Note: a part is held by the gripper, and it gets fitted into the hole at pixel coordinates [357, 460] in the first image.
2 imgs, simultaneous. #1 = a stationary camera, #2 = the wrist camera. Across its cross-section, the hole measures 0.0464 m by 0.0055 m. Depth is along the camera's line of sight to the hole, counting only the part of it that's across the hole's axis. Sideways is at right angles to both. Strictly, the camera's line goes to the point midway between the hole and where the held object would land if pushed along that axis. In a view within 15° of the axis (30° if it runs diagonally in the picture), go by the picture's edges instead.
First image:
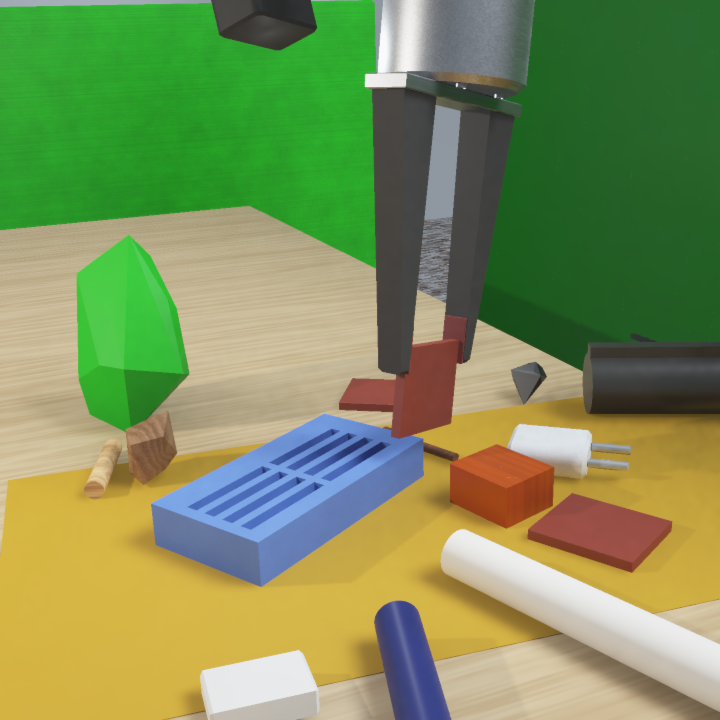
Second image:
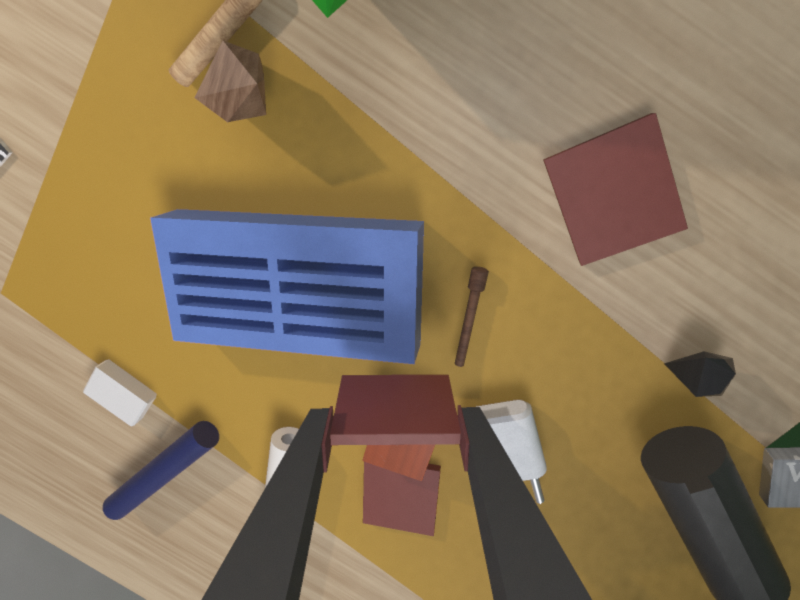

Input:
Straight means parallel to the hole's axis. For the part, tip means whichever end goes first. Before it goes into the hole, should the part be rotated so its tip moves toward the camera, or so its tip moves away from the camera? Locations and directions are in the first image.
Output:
It should be rotated so its tip moves away from the camera.
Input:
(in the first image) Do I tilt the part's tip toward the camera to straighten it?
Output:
No.
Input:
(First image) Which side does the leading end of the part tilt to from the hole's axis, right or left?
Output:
Left
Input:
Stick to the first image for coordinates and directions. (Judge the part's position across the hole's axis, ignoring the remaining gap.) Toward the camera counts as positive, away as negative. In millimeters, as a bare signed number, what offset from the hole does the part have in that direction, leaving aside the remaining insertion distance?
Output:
-16
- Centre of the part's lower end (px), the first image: (422, 430)
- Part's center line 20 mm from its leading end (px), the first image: (425, 387)
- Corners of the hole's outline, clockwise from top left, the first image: (320, 478), (381, 441), (391, 444), (330, 481)
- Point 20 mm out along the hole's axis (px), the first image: (355, 419)
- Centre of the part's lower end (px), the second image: (395, 379)
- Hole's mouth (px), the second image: (332, 332)
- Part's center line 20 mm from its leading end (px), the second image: (395, 405)
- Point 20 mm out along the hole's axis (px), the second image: (317, 354)
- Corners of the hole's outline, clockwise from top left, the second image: (282, 322), (384, 331), (384, 343), (283, 333)
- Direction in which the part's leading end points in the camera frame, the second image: [-0.01, -0.36, 0.93]
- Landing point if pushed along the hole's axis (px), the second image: (398, 370)
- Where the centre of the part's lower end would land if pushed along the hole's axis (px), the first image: (422, 445)
